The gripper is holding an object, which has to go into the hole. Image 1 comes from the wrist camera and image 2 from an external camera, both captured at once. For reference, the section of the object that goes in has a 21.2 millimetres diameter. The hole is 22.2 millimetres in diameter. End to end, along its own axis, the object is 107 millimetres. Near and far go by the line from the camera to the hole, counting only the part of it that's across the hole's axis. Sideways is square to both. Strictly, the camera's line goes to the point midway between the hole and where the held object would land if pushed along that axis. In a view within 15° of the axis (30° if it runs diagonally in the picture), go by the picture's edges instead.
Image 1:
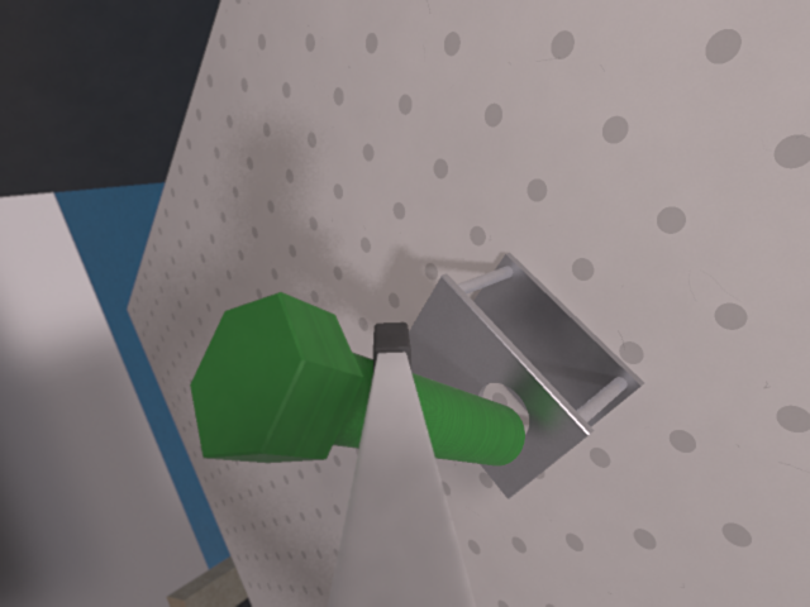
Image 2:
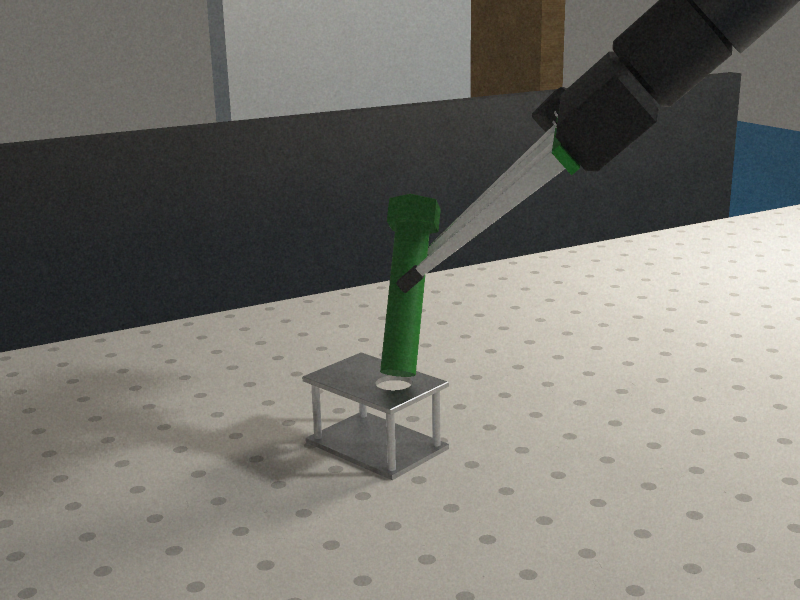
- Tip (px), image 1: x=496, y=434
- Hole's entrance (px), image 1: x=502, y=411
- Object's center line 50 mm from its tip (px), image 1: x=415, y=415
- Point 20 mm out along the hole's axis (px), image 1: x=467, y=435
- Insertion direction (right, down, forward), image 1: [0.71, -0.26, 0.66]
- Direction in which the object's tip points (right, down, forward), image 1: [0.58, 0.30, 0.75]
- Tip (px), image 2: x=397, y=373
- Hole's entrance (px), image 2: x=393, y=382
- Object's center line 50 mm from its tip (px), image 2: x=406, y=291
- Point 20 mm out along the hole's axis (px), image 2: x=393, y=351
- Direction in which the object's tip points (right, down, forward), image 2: [-0.10, 0.96, -0.25]
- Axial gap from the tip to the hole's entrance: 7.9 mm
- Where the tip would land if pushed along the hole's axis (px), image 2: x=398, y=385
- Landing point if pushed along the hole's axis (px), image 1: x=509, y=424

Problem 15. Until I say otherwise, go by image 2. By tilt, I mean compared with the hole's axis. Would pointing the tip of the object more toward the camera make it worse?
Yes

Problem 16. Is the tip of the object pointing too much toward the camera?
Yes

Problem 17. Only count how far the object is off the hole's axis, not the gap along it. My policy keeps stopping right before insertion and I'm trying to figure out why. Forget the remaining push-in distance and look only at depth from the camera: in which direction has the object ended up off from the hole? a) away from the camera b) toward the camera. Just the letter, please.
b

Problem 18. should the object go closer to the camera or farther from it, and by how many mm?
farther from the camera, 4.6 mm

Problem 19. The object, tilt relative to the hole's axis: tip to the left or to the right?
Left

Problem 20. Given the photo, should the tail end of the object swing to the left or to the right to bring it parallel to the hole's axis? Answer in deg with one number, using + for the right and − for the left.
-7
